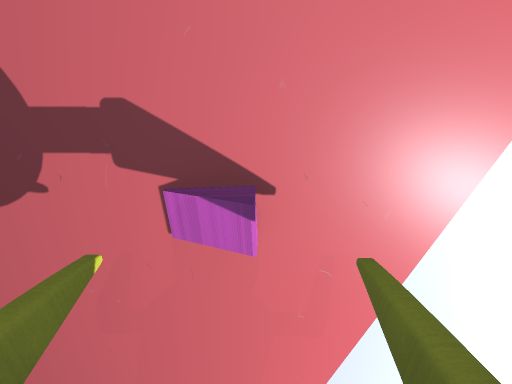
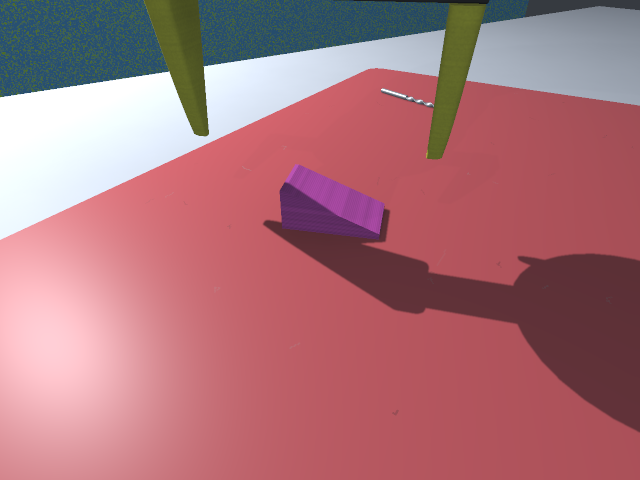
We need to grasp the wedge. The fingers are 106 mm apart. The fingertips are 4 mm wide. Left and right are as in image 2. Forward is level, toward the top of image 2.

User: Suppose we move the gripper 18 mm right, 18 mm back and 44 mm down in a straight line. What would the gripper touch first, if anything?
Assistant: The table
